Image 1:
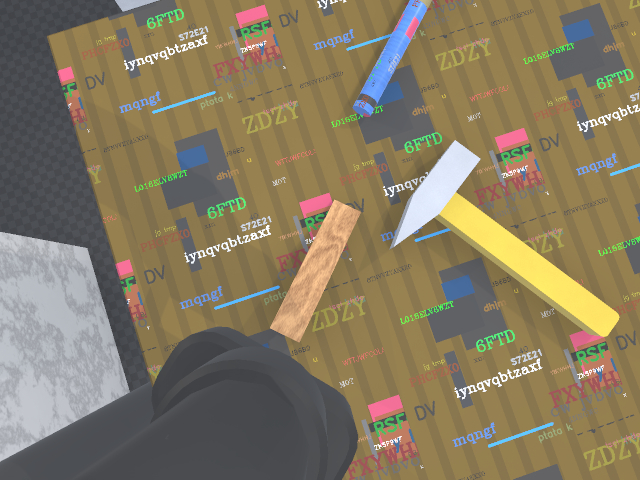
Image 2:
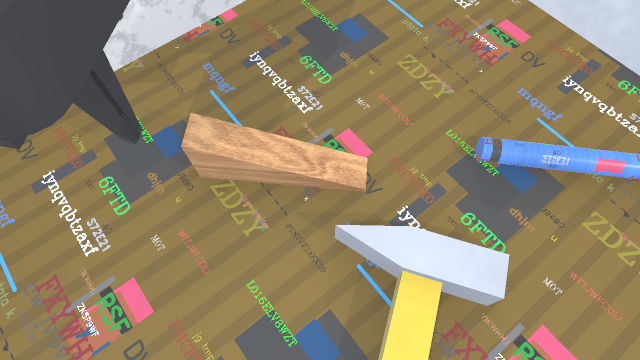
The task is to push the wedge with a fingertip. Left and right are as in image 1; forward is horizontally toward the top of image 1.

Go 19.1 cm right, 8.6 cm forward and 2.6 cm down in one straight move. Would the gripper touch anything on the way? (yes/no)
yes
